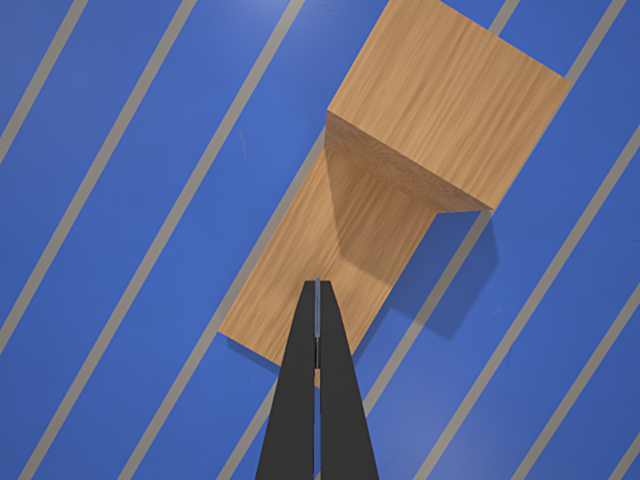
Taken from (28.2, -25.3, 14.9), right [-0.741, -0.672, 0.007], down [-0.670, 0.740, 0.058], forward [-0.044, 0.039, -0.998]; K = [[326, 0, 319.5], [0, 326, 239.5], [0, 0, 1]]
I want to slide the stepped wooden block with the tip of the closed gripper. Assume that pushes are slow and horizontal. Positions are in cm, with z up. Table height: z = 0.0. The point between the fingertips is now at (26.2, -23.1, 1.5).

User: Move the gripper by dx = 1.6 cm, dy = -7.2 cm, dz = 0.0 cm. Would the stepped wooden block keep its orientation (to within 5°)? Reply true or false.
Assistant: true
